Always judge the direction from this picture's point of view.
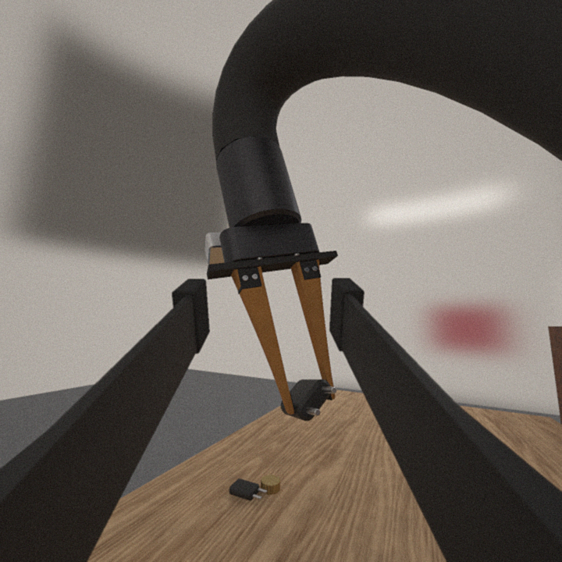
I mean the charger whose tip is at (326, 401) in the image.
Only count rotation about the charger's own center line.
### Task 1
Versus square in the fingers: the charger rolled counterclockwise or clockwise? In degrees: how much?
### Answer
Counterclockwise, 30.6 degrees

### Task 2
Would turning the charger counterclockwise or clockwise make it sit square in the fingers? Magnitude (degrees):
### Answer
Clockwise, 30.6 degrees
